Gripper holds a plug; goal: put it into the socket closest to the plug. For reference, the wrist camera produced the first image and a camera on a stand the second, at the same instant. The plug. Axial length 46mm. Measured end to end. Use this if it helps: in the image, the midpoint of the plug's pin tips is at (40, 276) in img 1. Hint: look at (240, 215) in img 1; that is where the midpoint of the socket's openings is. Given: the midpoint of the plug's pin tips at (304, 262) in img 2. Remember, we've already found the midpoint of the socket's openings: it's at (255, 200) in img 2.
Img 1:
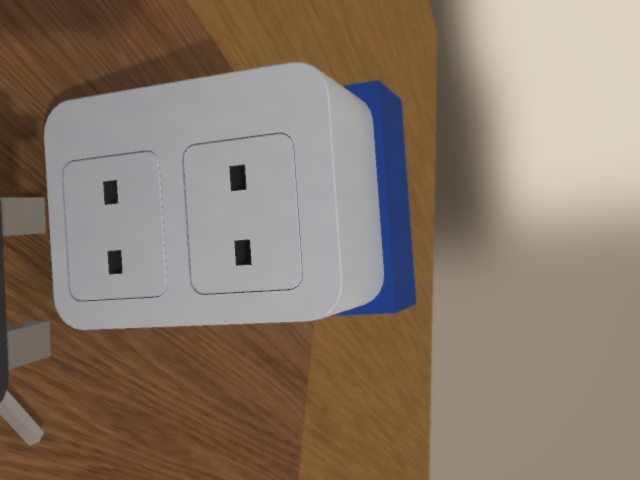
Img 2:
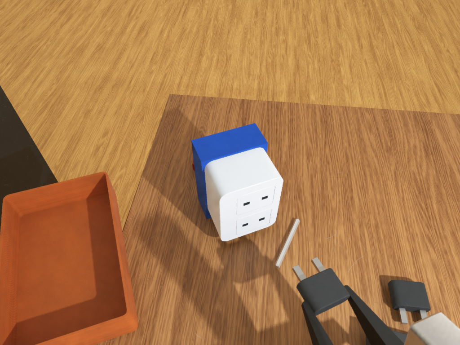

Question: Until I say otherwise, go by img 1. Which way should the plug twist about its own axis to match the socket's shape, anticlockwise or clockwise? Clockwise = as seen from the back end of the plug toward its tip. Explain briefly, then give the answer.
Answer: Across its tip, its midline runs from (37, 197) to (43, 355)
Matched to the socket, that would run from (32, 198) to (48, 355)
So it's rolled about 4° clockwise
Answer: Anticlockwise
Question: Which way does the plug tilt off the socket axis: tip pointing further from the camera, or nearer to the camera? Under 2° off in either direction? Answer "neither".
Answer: neither
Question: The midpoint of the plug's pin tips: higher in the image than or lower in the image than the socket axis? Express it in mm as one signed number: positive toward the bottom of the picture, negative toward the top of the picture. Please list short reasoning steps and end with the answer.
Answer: Tip at (40, 276), socket at (240, 215)
Gap along the axis ≈ 84.8 mm
Pushed straight in, it lands at (244, 262)
Its miss has a component of 47.3 px toward the bottom of the picture
Scale that way ≈ 3.41 px/mm
Offset = 47.3 / 3.41 = 13.9 mm
Answer: 13.9
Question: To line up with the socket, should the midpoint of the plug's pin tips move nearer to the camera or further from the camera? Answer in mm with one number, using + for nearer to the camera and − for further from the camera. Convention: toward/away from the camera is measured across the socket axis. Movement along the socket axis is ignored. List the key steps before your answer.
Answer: Img 1: tip at (40, 276), socket at (240, 215)
Img 2: tip at (304, 262), socket at (255, 200)
Let g be the gap along the axis, d the offset away from img 1's camera, and s the offset downward in img 1
s ≈ 13.9 mm
In img 1 it looks 34.6 mm out along the axis: 0.43 g + 0.9 d - 0.07 s = 34.6
In img 2 it looks 75.3 mm out along the axis: 0.86 g + 0.47 d + 0.2 s = 75.3
Solving: g = 84.9 mm, d = -1.0 mm
Answer: -1.0
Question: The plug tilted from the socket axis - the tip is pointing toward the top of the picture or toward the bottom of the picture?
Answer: Up
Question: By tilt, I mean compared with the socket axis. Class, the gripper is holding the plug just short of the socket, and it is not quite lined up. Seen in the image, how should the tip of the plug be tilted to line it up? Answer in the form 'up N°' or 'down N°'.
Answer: down 3°
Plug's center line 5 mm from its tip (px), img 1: (20, 280)
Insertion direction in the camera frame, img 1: [0.33, 0.00, 0.94]
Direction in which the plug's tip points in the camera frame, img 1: [0.32, -0.06, 0.95]
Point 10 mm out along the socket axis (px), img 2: (259, 207)
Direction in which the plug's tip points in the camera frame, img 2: [-0.42, -0.70, 0.58]
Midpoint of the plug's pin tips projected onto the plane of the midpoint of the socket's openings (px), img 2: (267, 196)
